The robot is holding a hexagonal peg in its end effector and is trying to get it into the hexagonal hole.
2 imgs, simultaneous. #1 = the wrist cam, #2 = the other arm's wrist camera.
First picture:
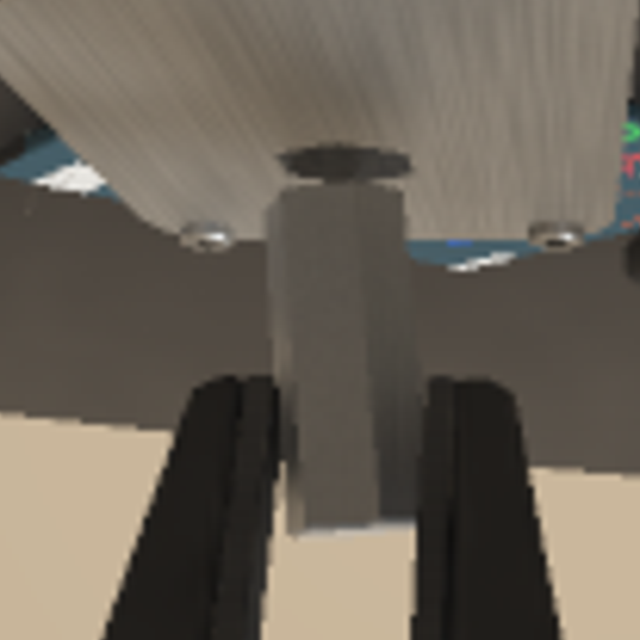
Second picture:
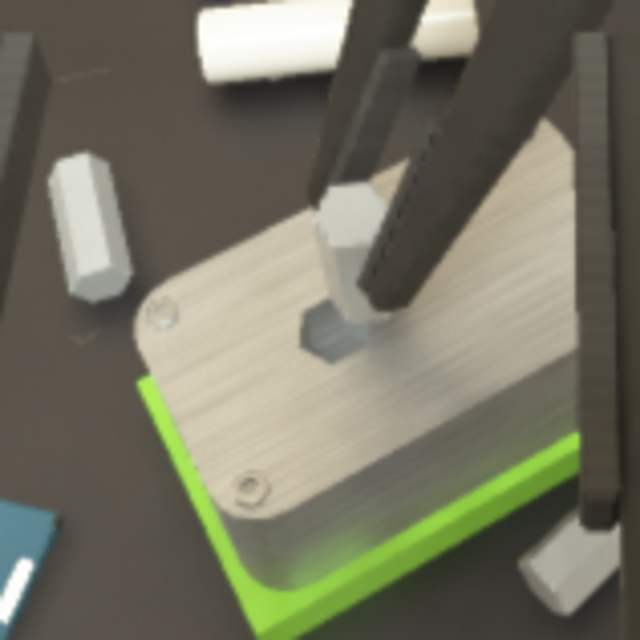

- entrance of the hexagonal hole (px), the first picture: [345, 164]
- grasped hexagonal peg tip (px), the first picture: [332, 197]
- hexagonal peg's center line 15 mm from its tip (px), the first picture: [346, 383]
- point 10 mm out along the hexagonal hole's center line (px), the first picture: [342, 280]
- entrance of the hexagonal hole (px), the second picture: [335, 328]
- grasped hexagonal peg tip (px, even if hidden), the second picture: [366, 294]
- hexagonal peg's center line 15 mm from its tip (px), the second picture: [358, 250]
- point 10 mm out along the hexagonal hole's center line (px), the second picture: [325, 295]
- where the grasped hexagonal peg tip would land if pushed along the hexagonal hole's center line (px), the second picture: [370, 309]
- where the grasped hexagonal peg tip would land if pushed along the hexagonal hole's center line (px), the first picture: [334, 142]
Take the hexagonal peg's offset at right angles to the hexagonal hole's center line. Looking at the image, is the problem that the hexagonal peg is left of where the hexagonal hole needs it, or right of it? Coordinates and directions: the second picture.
It's right of it.
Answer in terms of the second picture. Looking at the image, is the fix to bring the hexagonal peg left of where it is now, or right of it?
The fix is to bring it left.
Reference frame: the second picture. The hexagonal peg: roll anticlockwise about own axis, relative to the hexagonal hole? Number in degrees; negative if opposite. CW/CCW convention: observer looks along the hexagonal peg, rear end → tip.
-23
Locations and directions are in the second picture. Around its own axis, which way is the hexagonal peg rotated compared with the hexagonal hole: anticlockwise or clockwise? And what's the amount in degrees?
clockwise, 23 degrees
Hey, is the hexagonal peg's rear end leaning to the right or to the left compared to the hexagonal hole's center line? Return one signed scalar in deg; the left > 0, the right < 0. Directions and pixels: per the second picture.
-1
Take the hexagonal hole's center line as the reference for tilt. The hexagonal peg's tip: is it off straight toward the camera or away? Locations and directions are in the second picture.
Away, by 6°.
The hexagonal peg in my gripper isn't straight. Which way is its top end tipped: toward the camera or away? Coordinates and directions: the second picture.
Toward the camera.
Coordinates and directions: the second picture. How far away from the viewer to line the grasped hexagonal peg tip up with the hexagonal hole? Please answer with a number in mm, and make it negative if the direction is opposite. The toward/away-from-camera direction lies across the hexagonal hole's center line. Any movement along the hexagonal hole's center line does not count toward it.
-1.5
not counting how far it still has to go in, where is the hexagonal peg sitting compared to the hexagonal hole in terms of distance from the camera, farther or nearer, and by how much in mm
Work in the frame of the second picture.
farther, 1.5 mm
